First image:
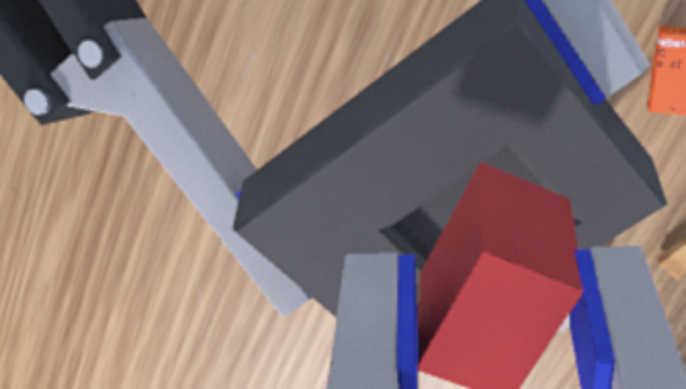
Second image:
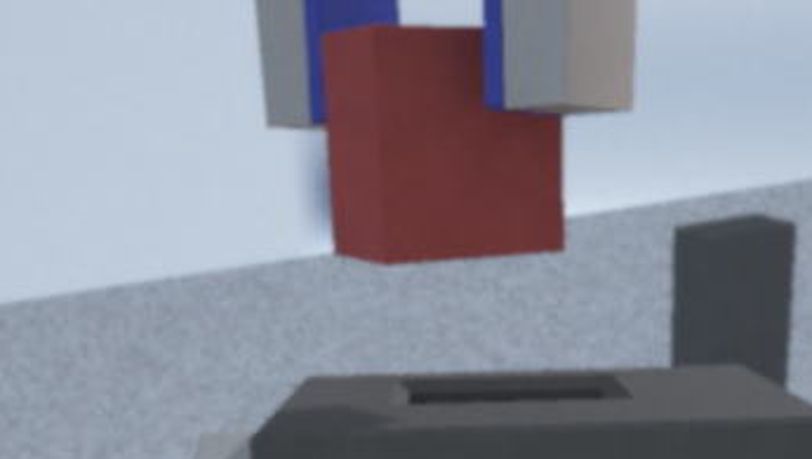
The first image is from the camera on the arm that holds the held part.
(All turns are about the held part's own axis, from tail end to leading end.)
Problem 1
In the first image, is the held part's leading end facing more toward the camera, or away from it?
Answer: Away
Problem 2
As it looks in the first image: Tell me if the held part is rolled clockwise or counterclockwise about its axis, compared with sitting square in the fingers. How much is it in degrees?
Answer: 26 degrees clockwise
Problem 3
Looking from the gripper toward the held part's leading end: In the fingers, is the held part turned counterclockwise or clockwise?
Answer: Clockwise
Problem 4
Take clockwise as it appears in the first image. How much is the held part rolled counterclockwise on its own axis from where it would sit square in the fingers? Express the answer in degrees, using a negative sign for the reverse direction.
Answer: -26
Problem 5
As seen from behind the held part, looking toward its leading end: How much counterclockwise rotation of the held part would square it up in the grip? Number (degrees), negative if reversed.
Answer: +26
